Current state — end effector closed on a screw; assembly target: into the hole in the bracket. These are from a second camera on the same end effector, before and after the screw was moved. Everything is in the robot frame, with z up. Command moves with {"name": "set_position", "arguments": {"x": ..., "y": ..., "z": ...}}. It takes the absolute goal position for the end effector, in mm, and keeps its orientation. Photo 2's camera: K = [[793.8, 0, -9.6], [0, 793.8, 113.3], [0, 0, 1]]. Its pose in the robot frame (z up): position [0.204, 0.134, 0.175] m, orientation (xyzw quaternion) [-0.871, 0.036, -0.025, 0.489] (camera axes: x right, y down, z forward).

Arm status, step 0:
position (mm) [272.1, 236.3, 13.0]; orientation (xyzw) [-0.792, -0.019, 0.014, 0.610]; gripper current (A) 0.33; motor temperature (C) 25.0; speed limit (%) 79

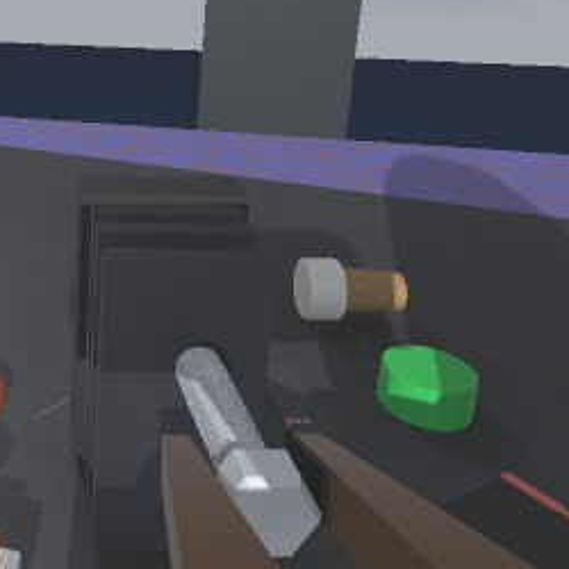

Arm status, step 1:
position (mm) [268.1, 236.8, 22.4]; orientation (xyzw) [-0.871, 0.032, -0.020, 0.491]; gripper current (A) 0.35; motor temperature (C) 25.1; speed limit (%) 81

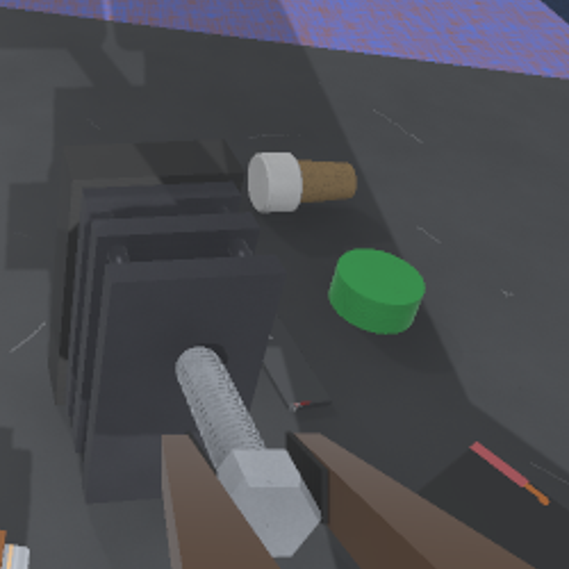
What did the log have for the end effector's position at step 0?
[272.1, 236.3, 13.0]
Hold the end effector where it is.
{"name": "set_position", "arguments": {"x": 268.1, "y": 236.8, "z": 22.4}}
